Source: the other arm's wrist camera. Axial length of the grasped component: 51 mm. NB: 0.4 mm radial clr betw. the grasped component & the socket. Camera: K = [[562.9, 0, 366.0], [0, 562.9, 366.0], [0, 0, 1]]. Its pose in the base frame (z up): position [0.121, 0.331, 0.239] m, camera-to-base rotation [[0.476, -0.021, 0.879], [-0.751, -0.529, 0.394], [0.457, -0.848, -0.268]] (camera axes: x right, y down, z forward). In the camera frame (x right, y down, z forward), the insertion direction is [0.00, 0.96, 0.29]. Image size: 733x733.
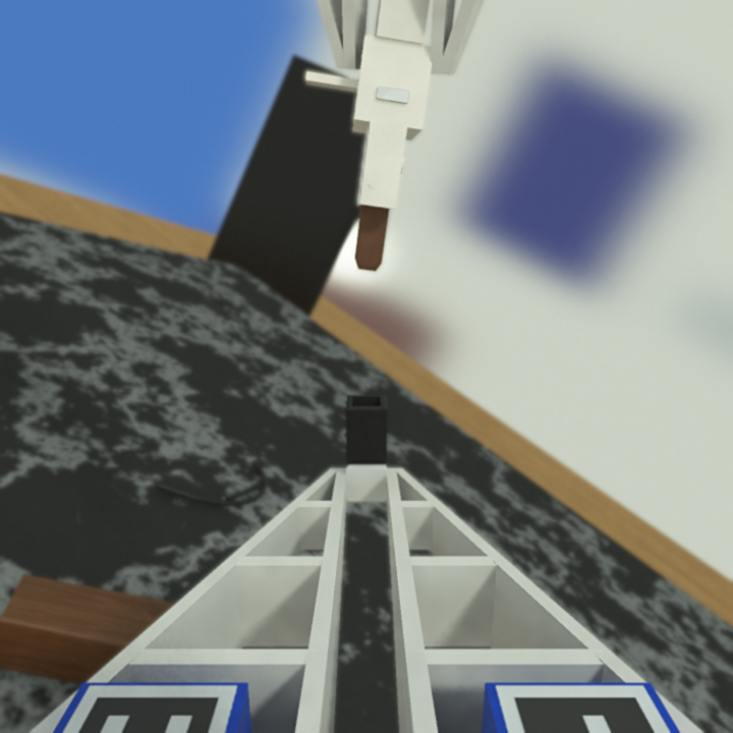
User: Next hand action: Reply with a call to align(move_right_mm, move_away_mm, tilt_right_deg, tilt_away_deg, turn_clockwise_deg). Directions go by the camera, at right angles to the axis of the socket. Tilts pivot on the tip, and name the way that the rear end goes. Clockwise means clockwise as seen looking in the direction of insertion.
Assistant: align(0.0, 3.0, -8, -2, 3)
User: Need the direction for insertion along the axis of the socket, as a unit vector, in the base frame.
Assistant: [0.23, -0.39, -0.89]
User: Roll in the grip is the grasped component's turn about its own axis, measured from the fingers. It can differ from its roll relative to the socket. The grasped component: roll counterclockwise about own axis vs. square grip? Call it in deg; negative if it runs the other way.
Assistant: 22
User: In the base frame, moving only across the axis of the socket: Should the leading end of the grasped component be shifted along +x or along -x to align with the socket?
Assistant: +x
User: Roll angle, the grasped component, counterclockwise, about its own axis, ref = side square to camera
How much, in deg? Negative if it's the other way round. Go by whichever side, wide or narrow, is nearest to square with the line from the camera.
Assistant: 4
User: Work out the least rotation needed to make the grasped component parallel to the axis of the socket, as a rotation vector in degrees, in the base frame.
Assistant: [-5, -6, 1]
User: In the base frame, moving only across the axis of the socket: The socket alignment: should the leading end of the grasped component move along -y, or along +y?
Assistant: +y
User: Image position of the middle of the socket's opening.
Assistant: (366, 401)
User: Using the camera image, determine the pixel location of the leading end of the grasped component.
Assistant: (366, 269)
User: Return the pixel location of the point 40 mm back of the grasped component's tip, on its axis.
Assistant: (394, 57)
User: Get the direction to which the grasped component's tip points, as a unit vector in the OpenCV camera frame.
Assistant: [-0.13, 0.96, 0.24]
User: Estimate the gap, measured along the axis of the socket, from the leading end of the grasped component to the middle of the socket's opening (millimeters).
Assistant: 29.9 mm
